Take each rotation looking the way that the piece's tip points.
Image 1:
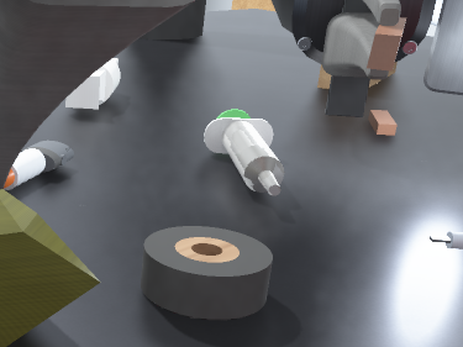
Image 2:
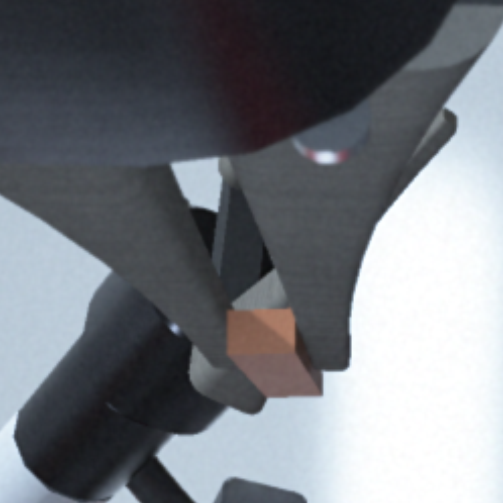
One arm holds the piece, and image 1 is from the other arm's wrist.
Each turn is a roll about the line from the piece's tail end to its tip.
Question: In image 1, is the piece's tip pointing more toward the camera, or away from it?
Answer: Toward
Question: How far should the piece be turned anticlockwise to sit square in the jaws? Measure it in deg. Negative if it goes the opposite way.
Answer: -3
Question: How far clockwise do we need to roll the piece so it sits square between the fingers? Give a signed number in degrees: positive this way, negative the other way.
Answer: 3
